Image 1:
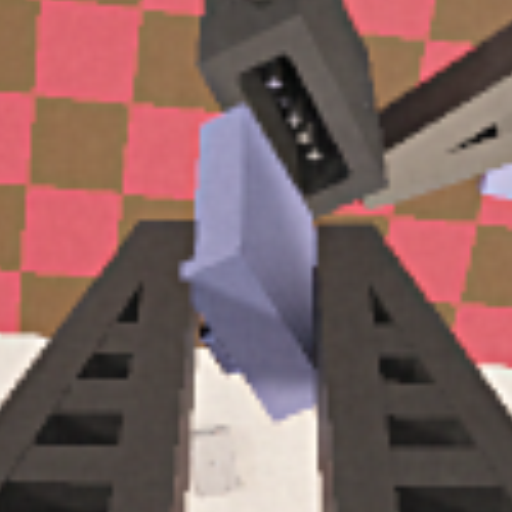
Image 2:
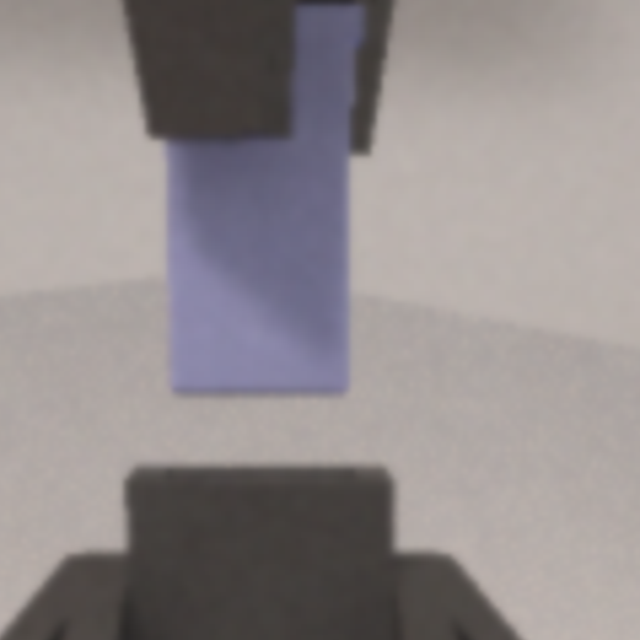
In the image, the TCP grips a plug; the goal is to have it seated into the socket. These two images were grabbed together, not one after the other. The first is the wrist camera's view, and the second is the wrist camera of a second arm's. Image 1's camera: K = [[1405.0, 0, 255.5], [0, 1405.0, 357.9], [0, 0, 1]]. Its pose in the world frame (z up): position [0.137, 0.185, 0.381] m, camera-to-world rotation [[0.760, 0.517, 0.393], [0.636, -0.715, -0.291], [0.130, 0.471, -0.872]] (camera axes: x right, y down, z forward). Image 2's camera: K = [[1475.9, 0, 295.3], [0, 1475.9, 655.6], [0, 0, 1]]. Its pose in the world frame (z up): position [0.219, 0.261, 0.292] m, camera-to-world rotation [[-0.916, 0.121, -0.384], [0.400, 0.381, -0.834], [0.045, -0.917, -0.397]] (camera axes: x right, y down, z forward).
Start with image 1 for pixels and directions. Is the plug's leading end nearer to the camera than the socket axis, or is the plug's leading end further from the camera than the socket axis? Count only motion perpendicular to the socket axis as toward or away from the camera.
further

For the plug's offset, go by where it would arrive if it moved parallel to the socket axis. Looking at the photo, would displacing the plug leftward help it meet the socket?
No

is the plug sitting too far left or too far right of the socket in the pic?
too far left

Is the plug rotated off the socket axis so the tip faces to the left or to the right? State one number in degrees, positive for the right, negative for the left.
-0.2

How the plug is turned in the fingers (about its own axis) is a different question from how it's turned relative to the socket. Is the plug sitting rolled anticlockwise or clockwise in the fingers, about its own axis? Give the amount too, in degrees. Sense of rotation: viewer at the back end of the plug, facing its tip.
29.0° anticlockwise
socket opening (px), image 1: [294, 127]
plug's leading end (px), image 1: [258, 172]
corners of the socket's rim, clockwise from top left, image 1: [233, 76], [287, 50], [353, 176], [302, 199]
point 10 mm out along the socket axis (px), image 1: [296, 179]
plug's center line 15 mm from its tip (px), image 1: [257, 261]
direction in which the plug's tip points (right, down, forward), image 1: [0.00, -0.58, 0.82]
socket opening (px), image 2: [260, 472]
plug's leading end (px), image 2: [259, 393]
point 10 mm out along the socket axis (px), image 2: [260, 330]
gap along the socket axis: 5 mm
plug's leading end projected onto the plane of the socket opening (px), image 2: [259, 466]
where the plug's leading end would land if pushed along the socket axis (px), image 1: [258, 145]
